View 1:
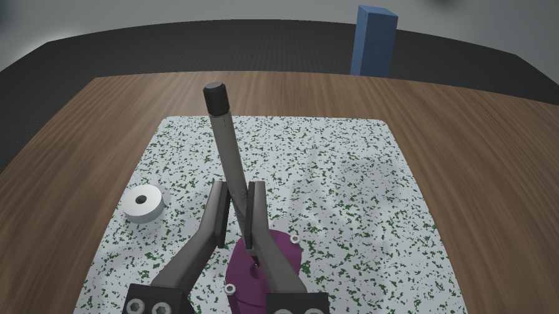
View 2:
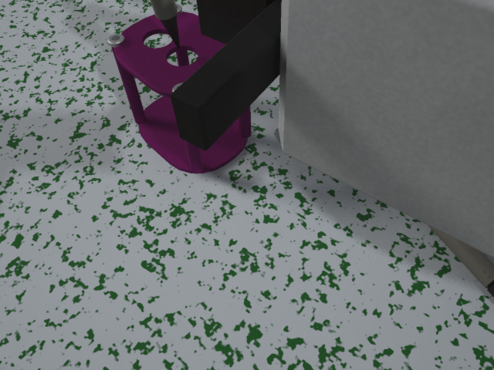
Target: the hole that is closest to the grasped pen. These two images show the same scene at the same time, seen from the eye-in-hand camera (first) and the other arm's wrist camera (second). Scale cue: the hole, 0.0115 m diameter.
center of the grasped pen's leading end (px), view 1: (258, 266)
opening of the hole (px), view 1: (260, 270)
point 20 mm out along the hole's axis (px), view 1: (259, 250)
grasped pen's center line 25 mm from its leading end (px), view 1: (250, 237)
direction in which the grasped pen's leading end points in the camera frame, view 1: [0.11, 0.81, 0.58]
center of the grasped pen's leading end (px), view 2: (178, 47)
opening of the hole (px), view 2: (182, 55)
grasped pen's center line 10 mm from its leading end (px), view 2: (170, 24)
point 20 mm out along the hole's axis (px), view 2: (173, 5)
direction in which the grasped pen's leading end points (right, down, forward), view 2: [0.15, 0.53, 0.83]
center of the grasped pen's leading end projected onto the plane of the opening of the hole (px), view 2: (180, 56)
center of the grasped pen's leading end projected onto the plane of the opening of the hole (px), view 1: (259, 269)

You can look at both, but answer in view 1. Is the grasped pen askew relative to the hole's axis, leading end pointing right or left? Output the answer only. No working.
right

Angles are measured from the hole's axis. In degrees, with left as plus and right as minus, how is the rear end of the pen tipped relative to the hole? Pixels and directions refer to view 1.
+7°

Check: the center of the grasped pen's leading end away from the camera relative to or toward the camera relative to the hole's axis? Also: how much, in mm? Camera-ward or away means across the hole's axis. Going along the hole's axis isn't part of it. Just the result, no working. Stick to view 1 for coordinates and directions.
0.4 mm away

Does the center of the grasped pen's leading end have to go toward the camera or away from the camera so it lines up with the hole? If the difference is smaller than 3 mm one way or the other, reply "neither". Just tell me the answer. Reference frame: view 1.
neither

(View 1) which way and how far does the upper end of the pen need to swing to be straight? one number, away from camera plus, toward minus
-4°
